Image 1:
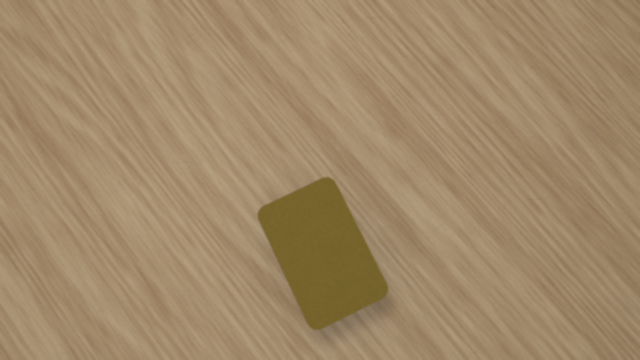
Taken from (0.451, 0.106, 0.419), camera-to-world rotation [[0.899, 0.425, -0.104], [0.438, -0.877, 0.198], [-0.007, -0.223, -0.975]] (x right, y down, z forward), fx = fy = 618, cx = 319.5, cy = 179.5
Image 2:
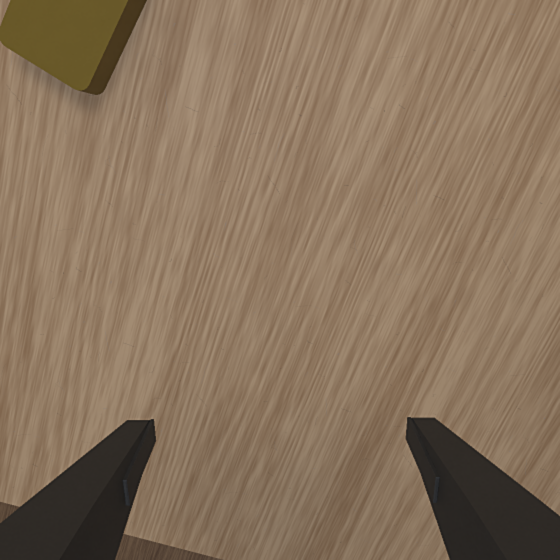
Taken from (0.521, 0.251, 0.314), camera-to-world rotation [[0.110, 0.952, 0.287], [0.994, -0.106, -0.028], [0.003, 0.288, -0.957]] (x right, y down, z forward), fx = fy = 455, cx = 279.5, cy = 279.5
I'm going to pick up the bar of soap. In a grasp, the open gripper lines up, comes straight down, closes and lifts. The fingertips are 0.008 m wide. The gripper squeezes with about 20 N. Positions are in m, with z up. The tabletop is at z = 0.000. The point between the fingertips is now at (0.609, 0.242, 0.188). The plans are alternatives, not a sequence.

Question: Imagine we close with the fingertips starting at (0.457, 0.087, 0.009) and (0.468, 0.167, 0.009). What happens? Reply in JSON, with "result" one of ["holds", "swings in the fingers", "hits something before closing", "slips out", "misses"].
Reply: {"result": "slips out"}

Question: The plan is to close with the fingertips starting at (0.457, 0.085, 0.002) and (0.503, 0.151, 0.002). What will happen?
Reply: The fingers miss it, and close on air.

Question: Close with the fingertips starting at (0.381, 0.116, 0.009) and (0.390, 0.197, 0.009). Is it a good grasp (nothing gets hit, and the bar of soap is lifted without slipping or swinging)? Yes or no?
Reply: No

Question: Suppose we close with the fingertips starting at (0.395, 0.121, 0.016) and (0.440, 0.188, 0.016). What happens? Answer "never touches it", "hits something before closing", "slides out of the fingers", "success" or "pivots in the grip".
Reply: success

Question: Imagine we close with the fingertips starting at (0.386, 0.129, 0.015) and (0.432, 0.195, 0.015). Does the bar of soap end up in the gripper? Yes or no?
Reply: Yes

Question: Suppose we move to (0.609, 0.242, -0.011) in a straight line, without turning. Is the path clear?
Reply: No

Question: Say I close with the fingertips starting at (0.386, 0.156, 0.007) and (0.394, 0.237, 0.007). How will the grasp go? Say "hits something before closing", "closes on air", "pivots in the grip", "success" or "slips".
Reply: hits something before closing

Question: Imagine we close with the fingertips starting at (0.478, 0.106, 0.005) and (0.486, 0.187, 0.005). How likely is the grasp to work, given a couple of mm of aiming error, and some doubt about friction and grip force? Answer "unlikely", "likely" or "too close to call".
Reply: unlikely

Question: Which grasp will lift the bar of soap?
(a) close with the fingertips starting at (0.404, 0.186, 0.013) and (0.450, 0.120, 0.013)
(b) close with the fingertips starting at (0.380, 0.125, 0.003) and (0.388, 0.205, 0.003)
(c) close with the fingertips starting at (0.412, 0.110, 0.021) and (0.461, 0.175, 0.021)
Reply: (c)
